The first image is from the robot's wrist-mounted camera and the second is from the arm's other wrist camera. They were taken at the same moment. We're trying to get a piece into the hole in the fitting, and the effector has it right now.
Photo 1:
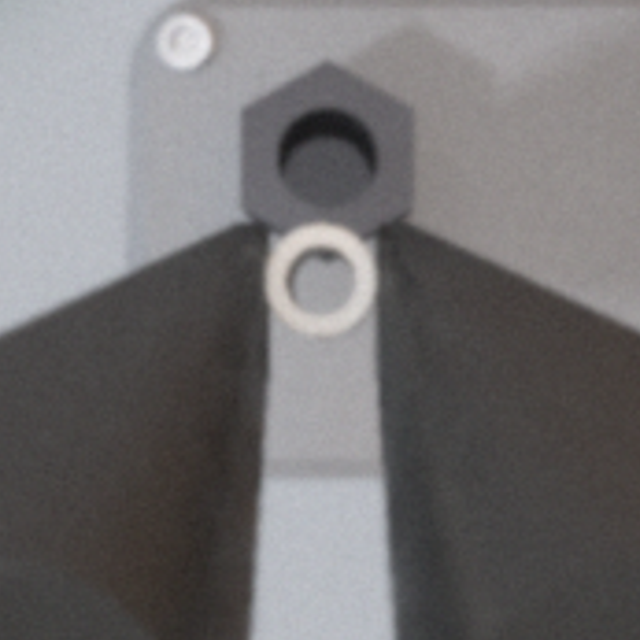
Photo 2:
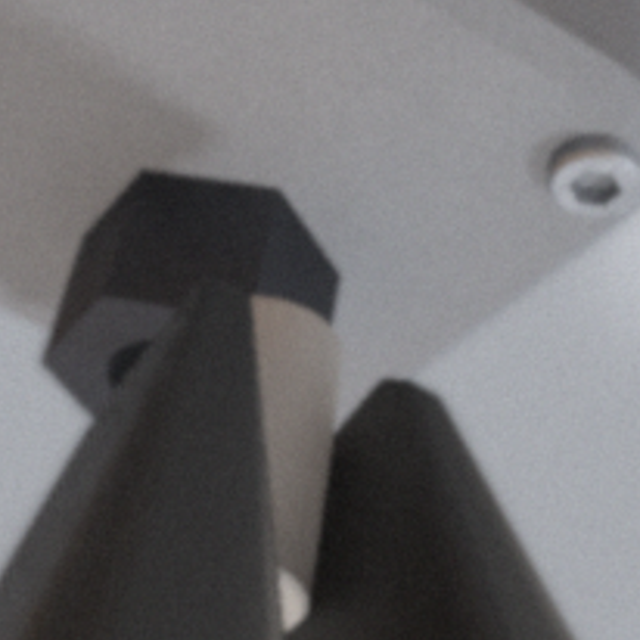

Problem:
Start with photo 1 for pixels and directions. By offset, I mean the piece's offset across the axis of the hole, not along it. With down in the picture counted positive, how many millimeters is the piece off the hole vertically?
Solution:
11.2 mm

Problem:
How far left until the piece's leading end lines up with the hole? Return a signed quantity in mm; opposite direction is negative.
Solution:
-0.2

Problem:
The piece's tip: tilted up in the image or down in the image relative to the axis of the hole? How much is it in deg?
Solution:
0 degrees

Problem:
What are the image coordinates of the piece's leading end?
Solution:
[325, 287]

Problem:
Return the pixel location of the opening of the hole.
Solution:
[327, 157]

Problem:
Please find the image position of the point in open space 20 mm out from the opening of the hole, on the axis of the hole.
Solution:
[328, 129]

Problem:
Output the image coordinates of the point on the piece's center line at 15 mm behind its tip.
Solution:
[320, 280]

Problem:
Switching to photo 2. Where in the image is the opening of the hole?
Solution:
[177, 384]

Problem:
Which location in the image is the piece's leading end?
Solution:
[265, 346]

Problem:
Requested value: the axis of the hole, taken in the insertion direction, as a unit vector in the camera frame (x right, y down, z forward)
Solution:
[0.17, -0.71, 0.68]

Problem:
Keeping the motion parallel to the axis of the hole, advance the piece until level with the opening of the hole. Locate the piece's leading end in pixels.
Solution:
[276, 298]

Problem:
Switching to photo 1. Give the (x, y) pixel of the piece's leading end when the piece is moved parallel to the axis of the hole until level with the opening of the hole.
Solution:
[325, 288]
